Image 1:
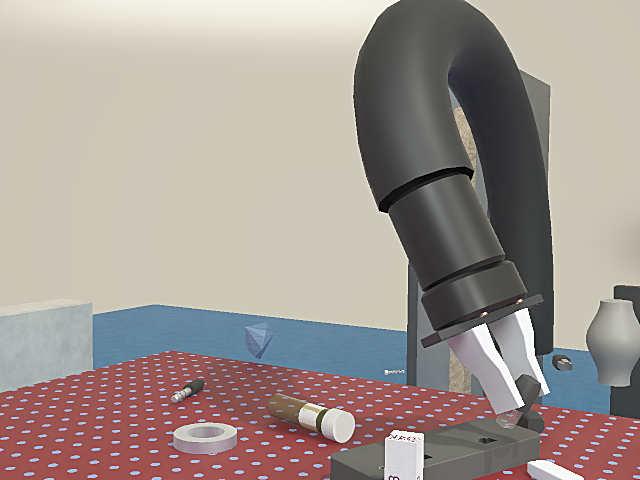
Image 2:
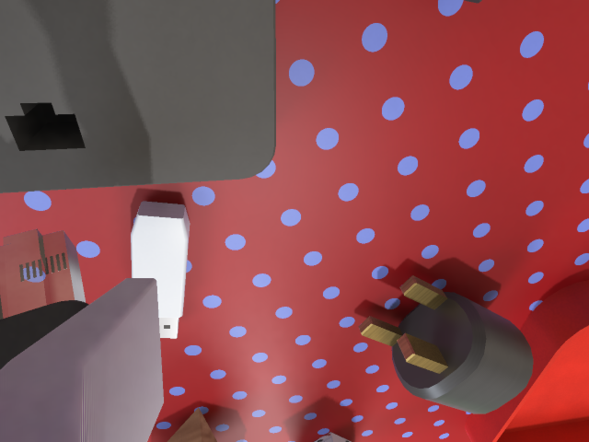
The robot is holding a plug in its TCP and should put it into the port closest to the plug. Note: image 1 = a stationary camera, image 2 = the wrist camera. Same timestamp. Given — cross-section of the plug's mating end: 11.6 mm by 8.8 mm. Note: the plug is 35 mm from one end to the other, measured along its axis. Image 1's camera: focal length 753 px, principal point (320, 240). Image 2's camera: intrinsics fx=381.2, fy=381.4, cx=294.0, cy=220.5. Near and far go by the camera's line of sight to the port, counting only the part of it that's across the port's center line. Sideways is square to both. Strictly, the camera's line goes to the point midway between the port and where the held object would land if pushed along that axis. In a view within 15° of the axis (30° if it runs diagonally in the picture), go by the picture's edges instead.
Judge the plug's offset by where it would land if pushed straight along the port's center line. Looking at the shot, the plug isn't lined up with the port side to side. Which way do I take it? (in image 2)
Left
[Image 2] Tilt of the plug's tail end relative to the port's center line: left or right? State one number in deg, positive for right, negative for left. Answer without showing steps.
27
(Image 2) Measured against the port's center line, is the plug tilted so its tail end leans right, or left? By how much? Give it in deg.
27 degrees right
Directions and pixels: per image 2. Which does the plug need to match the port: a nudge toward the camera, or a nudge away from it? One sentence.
It needs a nudge toward the camera.
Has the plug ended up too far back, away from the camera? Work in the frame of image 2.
Yes
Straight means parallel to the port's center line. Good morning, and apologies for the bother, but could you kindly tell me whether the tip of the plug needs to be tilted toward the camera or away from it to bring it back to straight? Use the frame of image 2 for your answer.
Away
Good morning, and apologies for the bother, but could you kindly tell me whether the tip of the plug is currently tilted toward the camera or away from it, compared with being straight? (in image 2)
Toward
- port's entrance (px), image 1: (487, 440)
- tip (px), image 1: (504, 425)
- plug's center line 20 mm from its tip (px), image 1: (519, 399)
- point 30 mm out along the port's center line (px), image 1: (488, 395)
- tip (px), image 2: (34, 247)
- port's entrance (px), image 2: (46, 132)
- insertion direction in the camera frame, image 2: [-0.16, -0.57, 0.80]
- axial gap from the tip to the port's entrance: 14.7 mm
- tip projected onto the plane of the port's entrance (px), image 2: (61, 203)
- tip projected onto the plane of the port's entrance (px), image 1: (503, 448)
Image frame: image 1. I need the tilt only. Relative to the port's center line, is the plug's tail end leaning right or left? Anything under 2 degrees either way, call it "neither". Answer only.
right
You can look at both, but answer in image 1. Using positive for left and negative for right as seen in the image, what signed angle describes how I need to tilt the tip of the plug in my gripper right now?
-28°
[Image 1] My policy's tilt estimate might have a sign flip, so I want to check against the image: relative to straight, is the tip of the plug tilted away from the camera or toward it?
The tip is tilted away from the camera.
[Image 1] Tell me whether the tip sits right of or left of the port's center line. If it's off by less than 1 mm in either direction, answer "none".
right
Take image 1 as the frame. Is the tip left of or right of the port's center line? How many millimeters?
10.3 mm right
